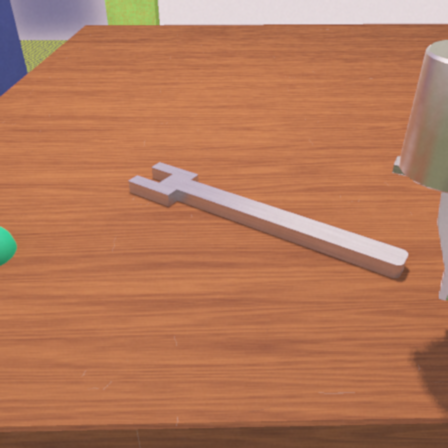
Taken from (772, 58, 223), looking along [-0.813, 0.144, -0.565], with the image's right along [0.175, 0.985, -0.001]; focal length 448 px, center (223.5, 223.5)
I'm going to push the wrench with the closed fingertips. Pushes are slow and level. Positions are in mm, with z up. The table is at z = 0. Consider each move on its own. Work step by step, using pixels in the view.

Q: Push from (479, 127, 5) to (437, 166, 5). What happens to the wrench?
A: Center of mass: (244, 210)
Path: (244, 236) to (276, 205)
Looking along the push, its line passes 20 mm right of the center of mass.
Pushing on the right turns it counterclockwise.
Answer: It slides, and turns counterclockwise by about 20° (seen from above).

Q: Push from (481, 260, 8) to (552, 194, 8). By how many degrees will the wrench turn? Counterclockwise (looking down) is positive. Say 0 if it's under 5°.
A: Center of mass: (244, 210)
Path: (395, 220) to (357, 283)
Looking along the push, its line passes 119 mm left of the center of mass.
Pushing on the left turns it clockwise.
Answer: -19

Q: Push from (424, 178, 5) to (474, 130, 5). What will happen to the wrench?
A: Center of mass: (244, 210)
Path: (284, 197) to (246, 232)
Looking along the push, its line passes 19 mm left of the center of mass.
Pushing on the left turns it clockwise.
Answer: It slides, and turns clockwise by about 20° (seen from above).

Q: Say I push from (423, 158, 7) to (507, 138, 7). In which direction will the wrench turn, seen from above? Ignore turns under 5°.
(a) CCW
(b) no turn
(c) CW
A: Center of mass: (244, 210)
Path: (264, 197) to (265, 253)
Looking along the push, its line passes 19 mm left of the center of mass.
Pushing on the left turns it clockwise.
Answer: c

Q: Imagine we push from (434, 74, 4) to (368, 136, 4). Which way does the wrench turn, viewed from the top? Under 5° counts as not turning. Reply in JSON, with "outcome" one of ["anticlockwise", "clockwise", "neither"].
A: Center of mass: (244, 210)
Path: (176, 214) to (229, 174)
Looking along the push, its line passes 50 mm left of the center of mass.
Pushing on the left turns it clockwise.
Answer: {"outcome": "clockwise"}
